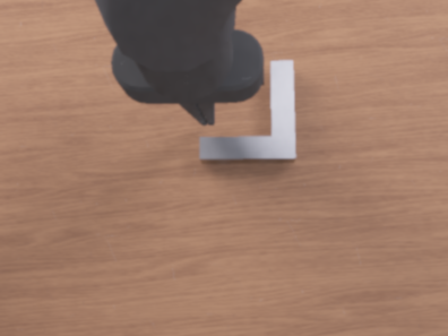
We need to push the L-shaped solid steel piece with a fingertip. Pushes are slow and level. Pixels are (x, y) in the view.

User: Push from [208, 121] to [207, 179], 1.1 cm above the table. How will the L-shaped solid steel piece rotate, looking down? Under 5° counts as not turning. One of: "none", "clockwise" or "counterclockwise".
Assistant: counterclockwise
